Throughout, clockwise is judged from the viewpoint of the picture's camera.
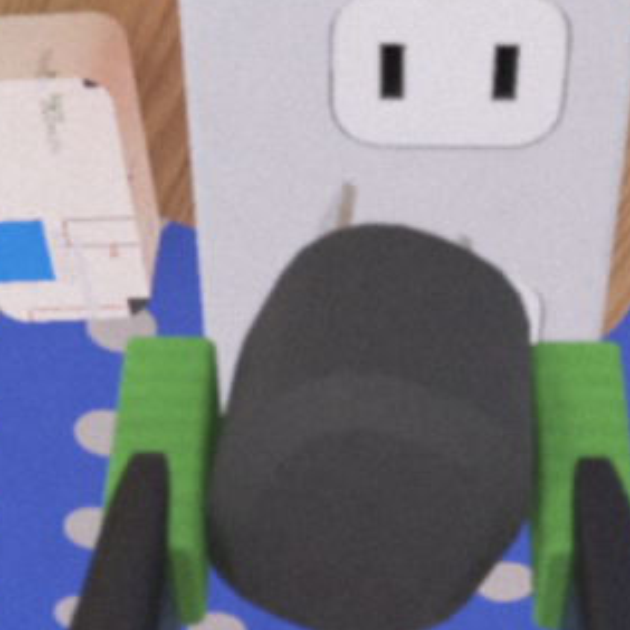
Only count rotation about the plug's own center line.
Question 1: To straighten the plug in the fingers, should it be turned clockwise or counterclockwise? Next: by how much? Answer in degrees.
26° counterclockwise
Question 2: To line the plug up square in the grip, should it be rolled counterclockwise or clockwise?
counterclockwise
